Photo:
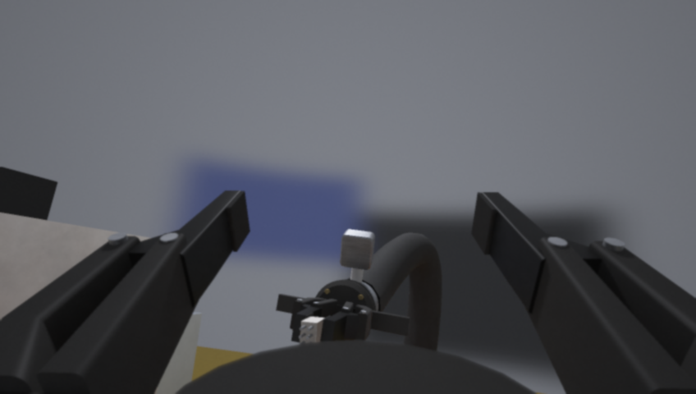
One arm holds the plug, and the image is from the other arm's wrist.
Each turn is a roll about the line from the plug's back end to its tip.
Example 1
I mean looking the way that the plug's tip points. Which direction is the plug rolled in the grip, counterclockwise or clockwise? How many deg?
5° clockwise
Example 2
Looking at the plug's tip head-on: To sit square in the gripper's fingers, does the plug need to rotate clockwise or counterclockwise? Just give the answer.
Clockwise
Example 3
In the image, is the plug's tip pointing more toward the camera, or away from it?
Toward
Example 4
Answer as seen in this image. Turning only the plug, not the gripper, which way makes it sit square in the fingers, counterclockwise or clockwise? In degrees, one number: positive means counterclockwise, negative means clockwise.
-5
